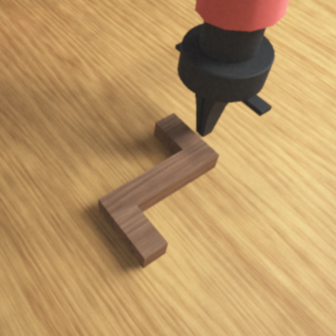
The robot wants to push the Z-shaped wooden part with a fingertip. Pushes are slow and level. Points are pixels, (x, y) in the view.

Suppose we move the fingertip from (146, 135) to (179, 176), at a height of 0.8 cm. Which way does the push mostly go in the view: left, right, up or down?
down

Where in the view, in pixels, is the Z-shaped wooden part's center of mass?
(160, 182)

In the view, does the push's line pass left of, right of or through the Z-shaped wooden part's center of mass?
Right of it

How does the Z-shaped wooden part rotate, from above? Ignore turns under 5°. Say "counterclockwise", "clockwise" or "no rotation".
clockwise
